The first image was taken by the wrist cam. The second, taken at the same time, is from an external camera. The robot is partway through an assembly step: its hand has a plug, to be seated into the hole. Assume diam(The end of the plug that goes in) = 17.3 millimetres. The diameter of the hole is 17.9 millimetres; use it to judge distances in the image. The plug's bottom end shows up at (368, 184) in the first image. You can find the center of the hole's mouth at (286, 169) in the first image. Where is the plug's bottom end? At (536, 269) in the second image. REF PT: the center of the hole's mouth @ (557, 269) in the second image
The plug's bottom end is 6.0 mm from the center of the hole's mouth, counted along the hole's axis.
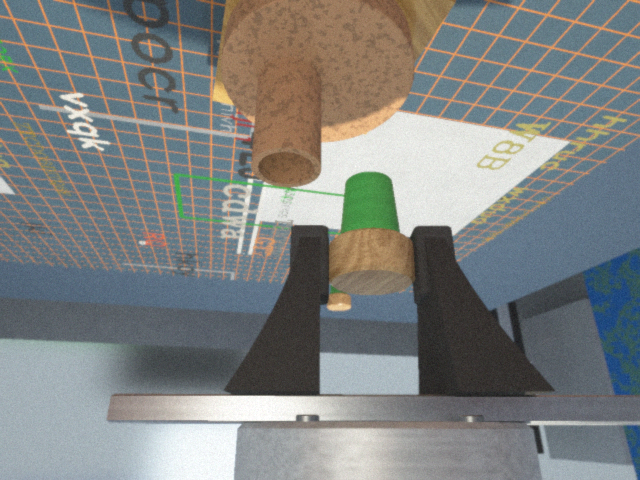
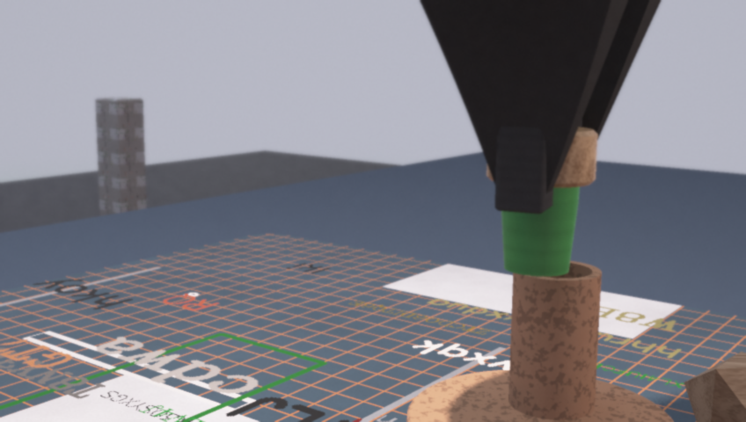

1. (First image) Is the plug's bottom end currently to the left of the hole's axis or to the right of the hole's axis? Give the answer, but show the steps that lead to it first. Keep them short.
Tip at (368, 184), hole at (286, 169)
Gap along the axis ≈ 6.0 mm
Pushed straight in, it lands at (367, 168)
Its miss has a component of 81.4 px to the right
Scale that way ≈ 3.15 px/mm
Offset = 81.4 / 3.15 = 25.8 mm
Answer: Right
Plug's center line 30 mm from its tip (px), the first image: (371, 275)
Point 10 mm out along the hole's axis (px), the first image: (285, 196)
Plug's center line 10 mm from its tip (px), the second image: (538, 226)
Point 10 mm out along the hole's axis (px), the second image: (558, 231)
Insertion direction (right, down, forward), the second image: [-0.01, 0.99, 0.16]
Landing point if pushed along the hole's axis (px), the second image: (535, 294)

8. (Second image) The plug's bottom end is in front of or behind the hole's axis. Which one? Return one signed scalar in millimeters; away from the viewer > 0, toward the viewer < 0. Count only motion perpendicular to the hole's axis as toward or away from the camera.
-25.4
